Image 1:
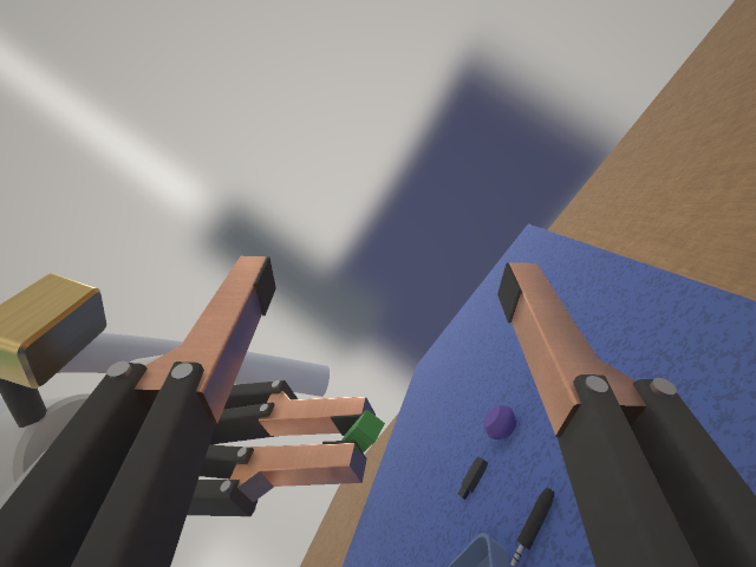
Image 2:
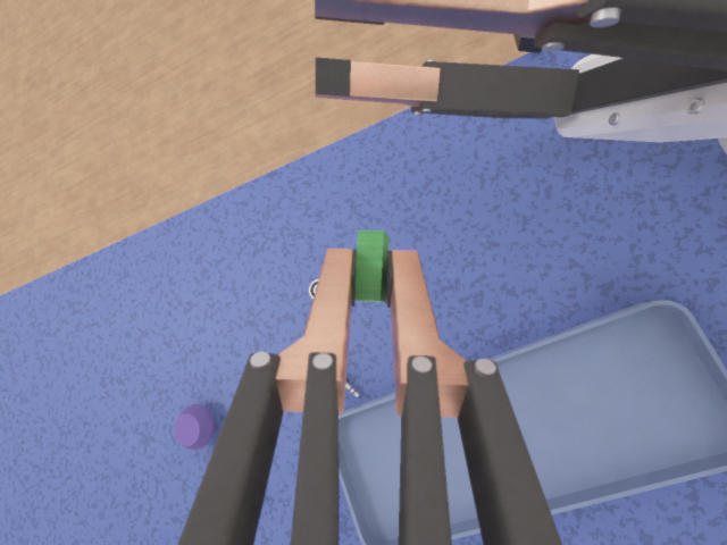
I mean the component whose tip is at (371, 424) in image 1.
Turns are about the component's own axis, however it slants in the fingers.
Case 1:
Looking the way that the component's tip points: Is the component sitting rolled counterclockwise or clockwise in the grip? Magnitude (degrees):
16° counterclockwise

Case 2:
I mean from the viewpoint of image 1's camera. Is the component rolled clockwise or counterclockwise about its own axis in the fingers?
clockwise

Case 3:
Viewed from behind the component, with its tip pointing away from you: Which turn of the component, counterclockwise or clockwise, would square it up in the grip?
clockwise

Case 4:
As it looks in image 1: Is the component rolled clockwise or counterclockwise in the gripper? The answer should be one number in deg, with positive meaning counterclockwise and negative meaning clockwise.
-16
